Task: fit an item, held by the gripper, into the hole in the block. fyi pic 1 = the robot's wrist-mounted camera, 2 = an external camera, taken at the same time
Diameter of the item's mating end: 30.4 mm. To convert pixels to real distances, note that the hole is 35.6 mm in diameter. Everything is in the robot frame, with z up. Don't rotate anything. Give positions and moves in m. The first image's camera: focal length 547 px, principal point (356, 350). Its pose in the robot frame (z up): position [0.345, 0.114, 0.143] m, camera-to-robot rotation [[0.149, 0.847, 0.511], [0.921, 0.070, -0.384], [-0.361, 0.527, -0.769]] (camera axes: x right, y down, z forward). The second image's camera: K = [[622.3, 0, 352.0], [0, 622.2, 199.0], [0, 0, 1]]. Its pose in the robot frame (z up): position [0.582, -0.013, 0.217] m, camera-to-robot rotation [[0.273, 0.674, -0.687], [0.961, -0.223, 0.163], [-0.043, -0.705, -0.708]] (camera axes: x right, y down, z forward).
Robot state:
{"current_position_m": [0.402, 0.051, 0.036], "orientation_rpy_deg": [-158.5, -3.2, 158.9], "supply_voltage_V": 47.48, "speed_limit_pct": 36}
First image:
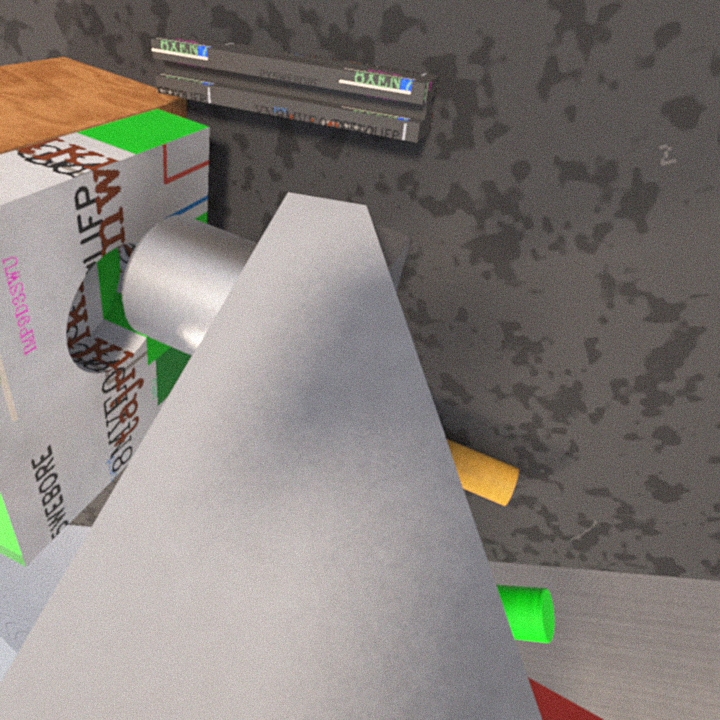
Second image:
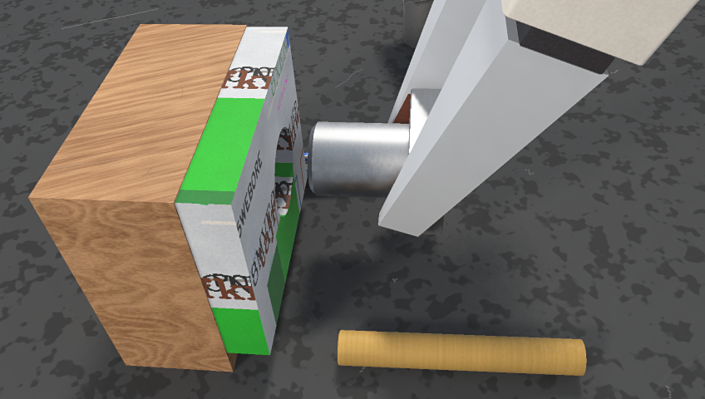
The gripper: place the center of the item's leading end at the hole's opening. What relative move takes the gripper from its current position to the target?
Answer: [0.008, -0.013, 0.004]
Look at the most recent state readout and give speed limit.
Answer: 36%
